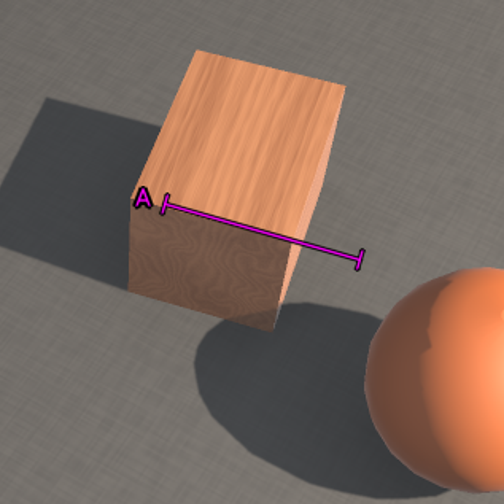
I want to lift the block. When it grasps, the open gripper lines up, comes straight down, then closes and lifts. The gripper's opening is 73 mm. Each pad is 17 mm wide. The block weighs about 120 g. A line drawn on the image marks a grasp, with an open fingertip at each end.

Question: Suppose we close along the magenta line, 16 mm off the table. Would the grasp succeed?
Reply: No
